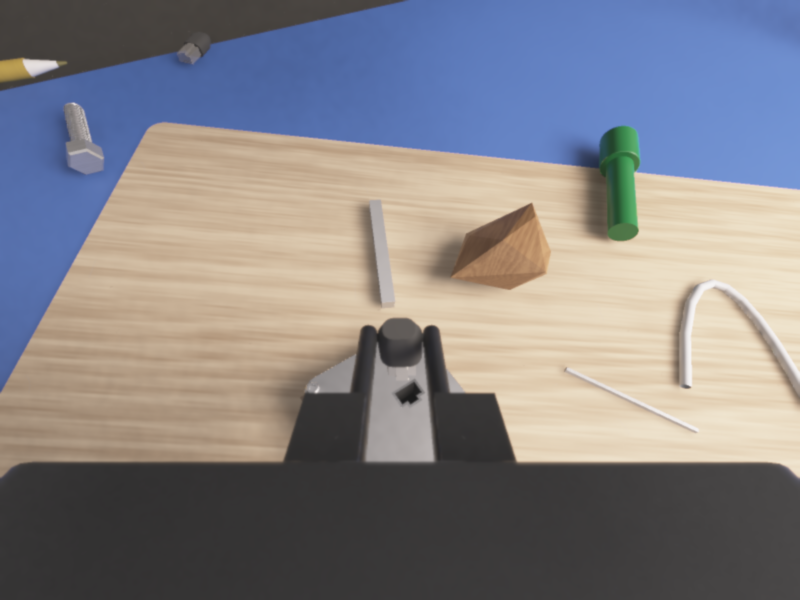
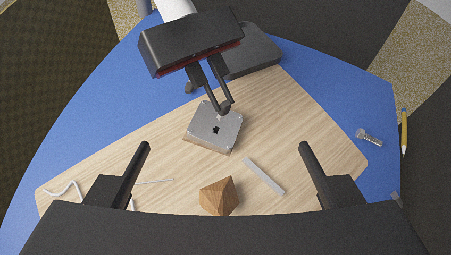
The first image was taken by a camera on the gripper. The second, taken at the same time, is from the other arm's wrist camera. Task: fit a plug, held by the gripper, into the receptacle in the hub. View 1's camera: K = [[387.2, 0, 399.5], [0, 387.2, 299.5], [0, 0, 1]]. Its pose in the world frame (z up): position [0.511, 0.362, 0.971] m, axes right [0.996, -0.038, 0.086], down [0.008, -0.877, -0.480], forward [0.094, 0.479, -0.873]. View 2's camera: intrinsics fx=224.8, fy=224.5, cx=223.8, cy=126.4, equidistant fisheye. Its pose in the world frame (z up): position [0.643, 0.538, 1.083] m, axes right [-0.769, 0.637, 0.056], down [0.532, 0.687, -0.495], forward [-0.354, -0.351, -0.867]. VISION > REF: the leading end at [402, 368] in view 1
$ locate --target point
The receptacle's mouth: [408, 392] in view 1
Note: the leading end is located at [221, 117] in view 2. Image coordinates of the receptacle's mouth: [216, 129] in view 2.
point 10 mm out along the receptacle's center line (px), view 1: [409, 384]
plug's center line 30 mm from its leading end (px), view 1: [399, 335]
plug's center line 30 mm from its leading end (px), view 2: [225, 105]
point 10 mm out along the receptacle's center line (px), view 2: [217, 127]
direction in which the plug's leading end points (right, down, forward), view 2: [-0.20, 0.50, 0.84]
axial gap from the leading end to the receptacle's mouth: 32.4 mm
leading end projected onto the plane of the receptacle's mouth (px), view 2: [217, 127]
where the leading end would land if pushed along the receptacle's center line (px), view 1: [400, 396]
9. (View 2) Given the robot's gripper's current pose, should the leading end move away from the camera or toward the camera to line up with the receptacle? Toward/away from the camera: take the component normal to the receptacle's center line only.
toward
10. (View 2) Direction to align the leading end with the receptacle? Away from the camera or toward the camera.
toward
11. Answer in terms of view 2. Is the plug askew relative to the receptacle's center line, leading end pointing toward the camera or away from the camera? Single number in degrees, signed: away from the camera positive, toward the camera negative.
-3
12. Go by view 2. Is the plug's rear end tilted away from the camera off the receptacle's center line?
yes
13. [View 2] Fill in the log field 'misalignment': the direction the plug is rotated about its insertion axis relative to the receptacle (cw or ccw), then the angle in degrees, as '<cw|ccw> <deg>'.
cw 33
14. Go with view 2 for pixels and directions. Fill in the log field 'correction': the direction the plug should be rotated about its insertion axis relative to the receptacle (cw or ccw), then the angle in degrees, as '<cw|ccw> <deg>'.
ccw 33
